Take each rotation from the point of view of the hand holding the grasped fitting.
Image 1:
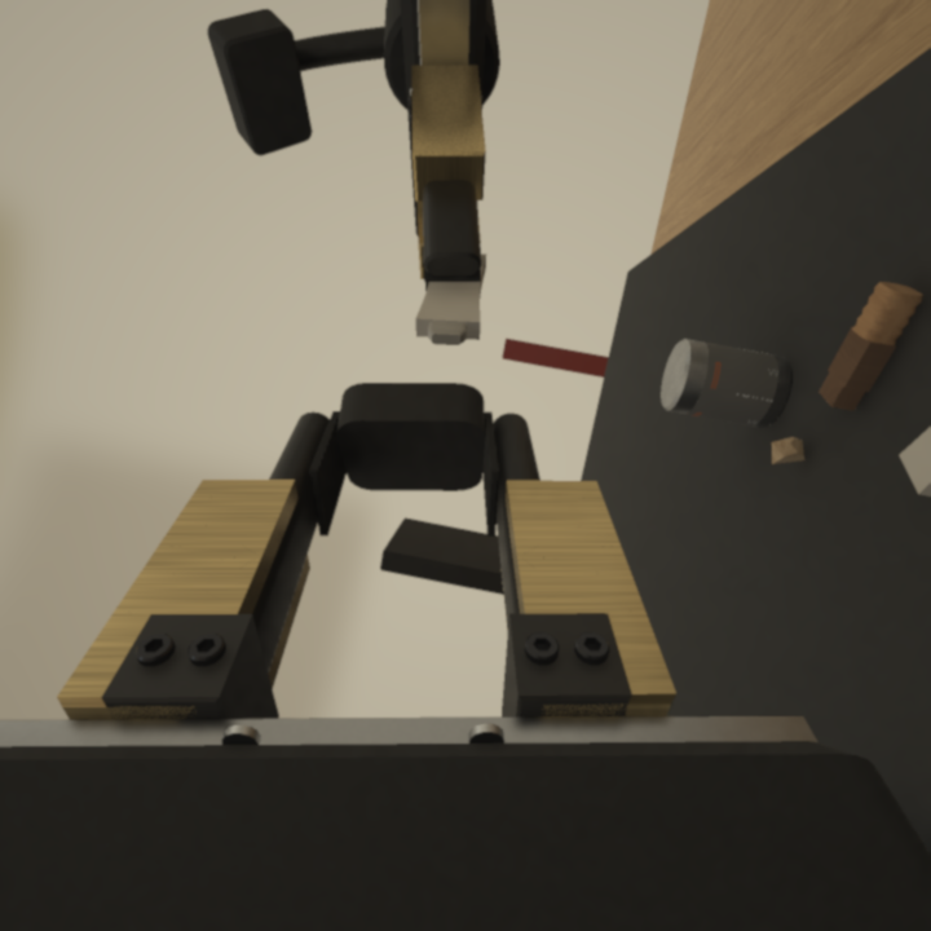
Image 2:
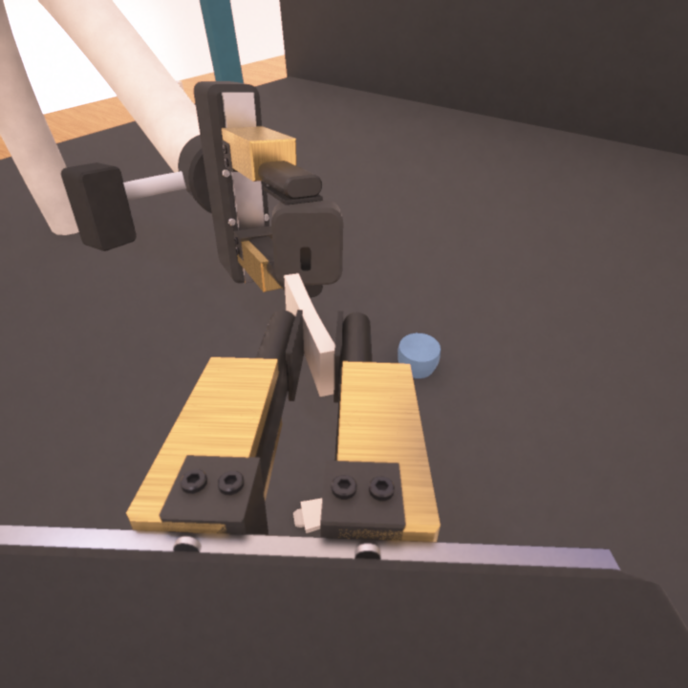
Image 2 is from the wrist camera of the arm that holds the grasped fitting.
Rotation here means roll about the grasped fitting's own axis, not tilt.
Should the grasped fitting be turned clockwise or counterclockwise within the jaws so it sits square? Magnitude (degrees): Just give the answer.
Counterclockwise, 1°
